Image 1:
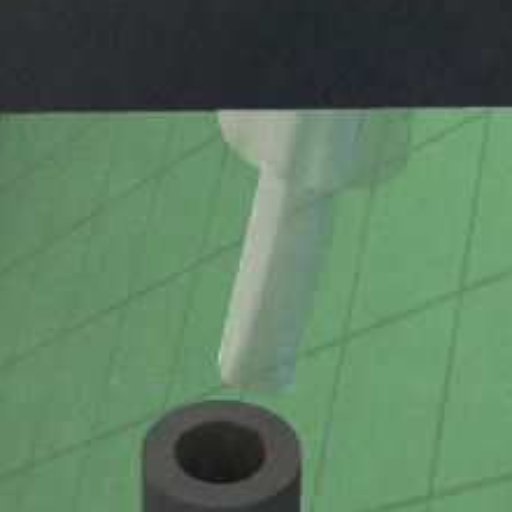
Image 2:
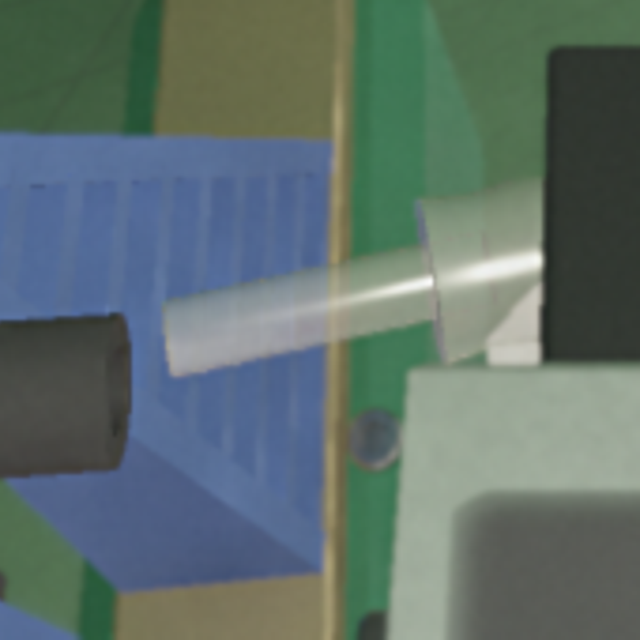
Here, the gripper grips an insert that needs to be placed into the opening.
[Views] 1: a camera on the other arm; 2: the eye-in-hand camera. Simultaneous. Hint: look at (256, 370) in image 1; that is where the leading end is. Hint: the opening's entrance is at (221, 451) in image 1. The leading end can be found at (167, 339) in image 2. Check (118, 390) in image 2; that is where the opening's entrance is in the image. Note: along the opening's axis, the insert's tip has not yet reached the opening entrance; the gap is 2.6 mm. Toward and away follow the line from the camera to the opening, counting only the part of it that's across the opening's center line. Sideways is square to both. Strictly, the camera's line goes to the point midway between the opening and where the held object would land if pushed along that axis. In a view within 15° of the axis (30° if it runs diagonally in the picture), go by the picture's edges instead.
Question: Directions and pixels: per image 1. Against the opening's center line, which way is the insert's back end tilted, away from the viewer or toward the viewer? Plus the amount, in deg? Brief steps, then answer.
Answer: If it were straight, the insert would be seen about 52° from end-on
It's seen about 49° from end-on
Its back end leans 52 - 49 = 3° toward the viewer, so its leading end points away from the viewer
Answer: 3 deg toward
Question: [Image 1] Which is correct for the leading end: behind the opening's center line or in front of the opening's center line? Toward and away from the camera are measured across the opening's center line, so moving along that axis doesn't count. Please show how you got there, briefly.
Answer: Image 1: leading end at (256, 370), opening at (221, 451)
Image 2: leading end at (167, 339), opening at (118, 390)
Let g be the gap along the axis, d the offset away from image 1's camera, and s the offset to the right in image 1
s ≈ 1.5 mm
In image 1 it looks 3.5 mm out along the axis: 0.76 g + 0.65 d - 0.01 s = 3.5
In image 2 it looks 2.2 mm out along the axis: 0.98 g - 0.19 d + 0.06 s = 2.2
Solving: g = 2.6 mm, d = 2.4 mm
Answer: Behind
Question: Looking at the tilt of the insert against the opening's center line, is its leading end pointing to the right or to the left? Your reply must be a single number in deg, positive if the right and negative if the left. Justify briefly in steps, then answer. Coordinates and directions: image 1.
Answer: Leading end at (256, 370)
10 mm back along its center line: (300, 190)
If it were straight, that would be at (258, 177)
The difference has a component of 41.7 px to the right
At about 24.15 px/mm, that's 41.7 / 24.15 = 1.7 mm
Its back end leans asin(1.7 / 10) = 10° that way, so its leading end points to the left
Answer: -10
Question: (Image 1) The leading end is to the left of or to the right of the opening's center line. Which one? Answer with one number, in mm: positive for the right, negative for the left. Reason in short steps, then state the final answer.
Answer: Leading end at (256, 370), opening at (221, 451)
Gap along the axis ≈ 2.6 mm
Pushed straight in, it lands at (256, 417)
Its miss has a component of 34.8 px to the right
Scale that way ≈ 22.57 px/mm
Offset = 34.8 / 22.57 = 1.5 mm
Answer: 1.5
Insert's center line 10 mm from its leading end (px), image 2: (371, 293)
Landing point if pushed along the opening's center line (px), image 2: (112, 342)
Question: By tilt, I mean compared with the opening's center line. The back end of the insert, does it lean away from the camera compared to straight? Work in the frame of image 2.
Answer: Yes
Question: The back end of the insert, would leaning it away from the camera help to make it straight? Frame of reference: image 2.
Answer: No
